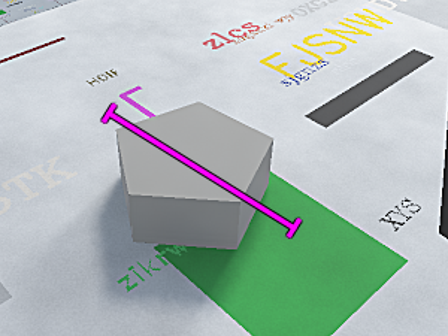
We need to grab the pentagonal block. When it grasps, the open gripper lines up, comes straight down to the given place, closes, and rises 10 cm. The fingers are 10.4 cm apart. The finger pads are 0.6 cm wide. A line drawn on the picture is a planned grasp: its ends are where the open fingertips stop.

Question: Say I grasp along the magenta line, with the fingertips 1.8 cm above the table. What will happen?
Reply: It's held firmly, and lifts cleanly.
